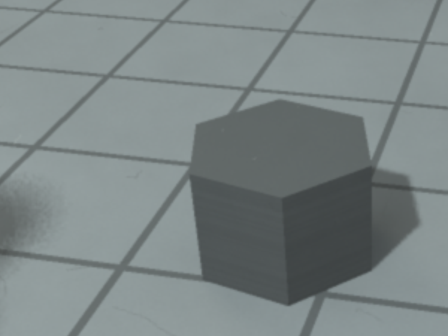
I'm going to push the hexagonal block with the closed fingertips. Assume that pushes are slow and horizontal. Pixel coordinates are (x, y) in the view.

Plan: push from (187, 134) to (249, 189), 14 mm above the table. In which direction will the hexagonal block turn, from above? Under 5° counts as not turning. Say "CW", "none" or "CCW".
CCW
